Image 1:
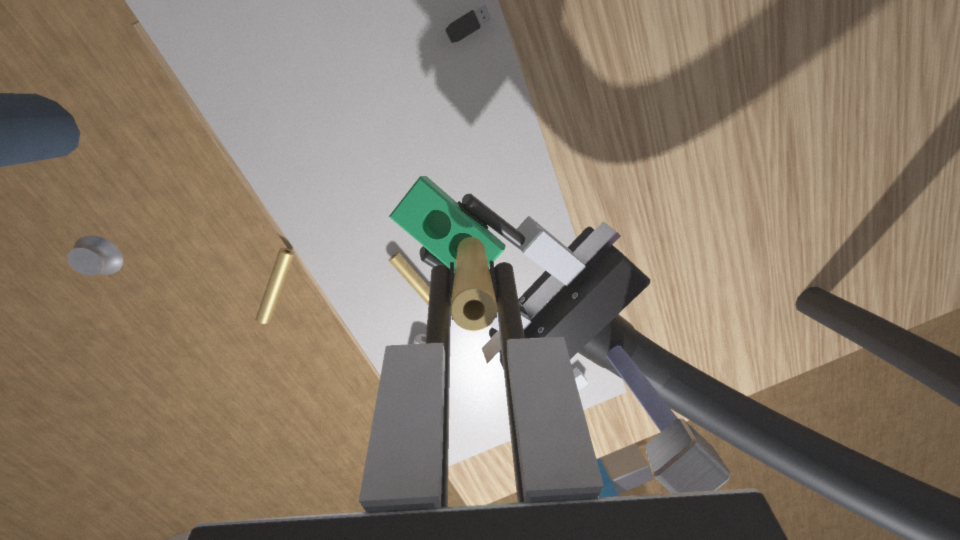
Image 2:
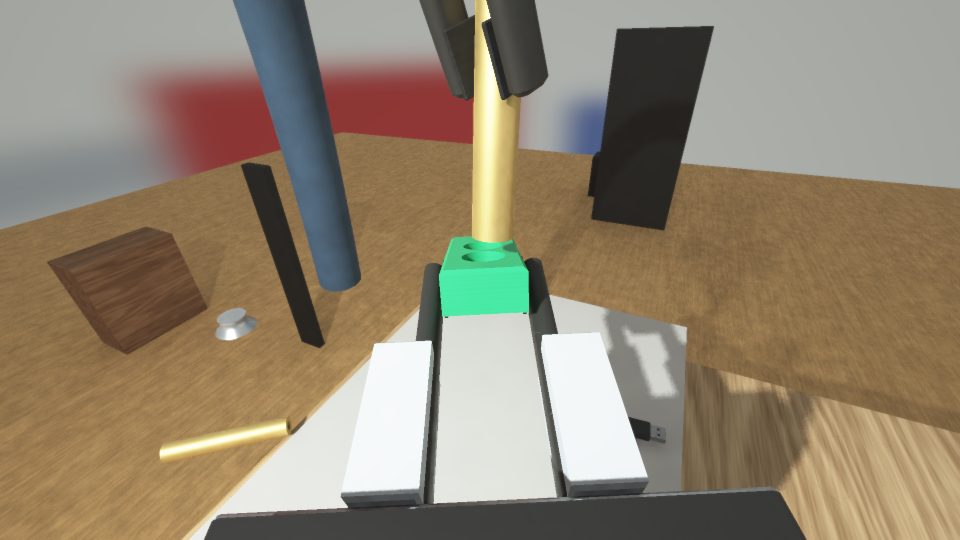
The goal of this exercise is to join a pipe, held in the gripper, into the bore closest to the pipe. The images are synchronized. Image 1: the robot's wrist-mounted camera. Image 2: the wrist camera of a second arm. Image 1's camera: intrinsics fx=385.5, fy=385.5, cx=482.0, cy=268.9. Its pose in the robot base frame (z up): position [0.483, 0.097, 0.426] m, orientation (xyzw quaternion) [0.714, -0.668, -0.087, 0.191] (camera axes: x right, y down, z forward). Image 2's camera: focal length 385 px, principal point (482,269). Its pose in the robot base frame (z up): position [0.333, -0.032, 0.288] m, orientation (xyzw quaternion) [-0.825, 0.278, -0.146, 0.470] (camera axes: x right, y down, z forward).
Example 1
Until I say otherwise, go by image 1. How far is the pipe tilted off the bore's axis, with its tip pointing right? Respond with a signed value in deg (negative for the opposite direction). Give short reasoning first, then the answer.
Tip at (471,250)
50 mm back along its center line: (472,274)
If it were straight, that would be at (457,272)
The difference has a component of 14.9 px right
At about 2.3 px/mm, that's 14.9 / 2.3 = 6.5 mm
Its tail end leans asin(6.5 / 50) = 7° that way, so its tip points left
=> -7
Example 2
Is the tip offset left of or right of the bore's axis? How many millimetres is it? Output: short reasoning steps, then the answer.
Tip at (471,250), bore at (462,247)
Gap along the axis ≈ 8.4 mm
Pushed straight in, it lands at (473,247)
Its miss has a component of 10.1 px right
Scale that way ≈ 1.72 px/mm
Offset = 10.1 / 1.72 = 5.9 mm
=> 5.9 mm right
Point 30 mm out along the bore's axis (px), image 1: (454,258)
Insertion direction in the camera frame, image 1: [0.09, -0.24, 0.97]
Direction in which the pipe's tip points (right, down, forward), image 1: [-0.04, -0.26, 0.97]
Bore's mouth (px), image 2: (483,256)
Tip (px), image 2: (492,236)
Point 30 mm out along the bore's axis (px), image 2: (479,176)
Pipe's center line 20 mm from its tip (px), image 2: (494,181)
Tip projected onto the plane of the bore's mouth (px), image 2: (493,258)
